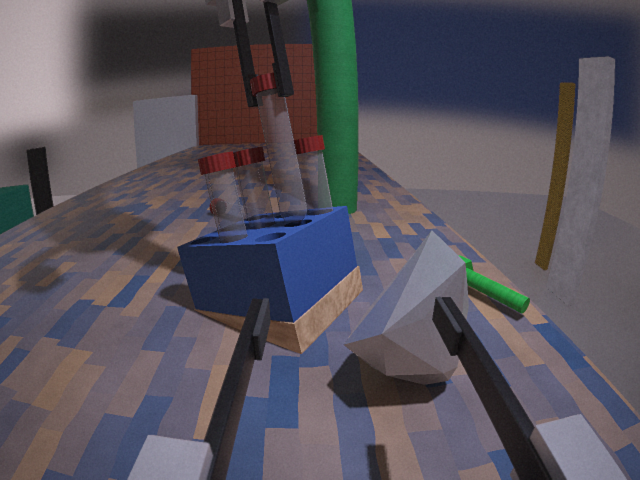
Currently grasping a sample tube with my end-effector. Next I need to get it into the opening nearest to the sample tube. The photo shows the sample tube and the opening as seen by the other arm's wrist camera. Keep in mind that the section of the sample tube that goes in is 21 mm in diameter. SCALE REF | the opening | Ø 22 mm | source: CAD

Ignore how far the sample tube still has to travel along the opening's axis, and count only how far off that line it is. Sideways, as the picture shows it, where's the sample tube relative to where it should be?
Too far left
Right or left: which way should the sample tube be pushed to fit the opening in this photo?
It should be pushed to the right.
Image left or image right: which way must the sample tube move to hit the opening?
Image right
